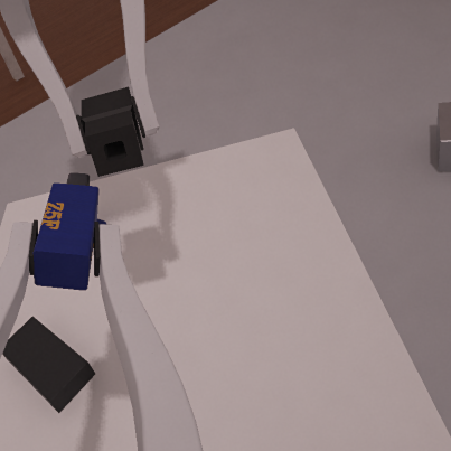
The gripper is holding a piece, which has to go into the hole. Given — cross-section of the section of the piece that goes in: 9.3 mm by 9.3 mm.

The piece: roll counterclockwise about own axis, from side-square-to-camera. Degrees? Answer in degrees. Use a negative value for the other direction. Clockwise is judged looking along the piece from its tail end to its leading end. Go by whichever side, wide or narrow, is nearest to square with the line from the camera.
8

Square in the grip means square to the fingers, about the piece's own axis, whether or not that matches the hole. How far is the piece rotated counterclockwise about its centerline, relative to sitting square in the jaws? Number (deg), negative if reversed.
0

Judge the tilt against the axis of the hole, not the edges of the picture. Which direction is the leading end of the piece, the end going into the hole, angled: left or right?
right

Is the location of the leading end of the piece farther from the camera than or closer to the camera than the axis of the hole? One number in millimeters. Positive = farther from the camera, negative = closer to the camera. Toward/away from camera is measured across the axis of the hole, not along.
0.4

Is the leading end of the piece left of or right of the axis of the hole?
left

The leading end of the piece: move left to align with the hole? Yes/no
no

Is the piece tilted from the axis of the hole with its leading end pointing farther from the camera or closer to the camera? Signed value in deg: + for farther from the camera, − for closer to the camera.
-2

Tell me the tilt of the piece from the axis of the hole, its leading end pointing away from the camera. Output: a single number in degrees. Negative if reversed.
-2

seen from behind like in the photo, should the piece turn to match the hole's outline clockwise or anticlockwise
anticlockwise

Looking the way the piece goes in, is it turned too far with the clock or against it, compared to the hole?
With it
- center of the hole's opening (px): x=115, y=151
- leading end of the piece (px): x=79, y=181
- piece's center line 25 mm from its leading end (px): x=71, y=217
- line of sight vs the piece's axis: 35 deg
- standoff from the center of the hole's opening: 24.5 mm
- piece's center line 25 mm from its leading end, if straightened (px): x=78, y=216
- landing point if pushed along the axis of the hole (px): x=79, y=153
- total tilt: 6 deg
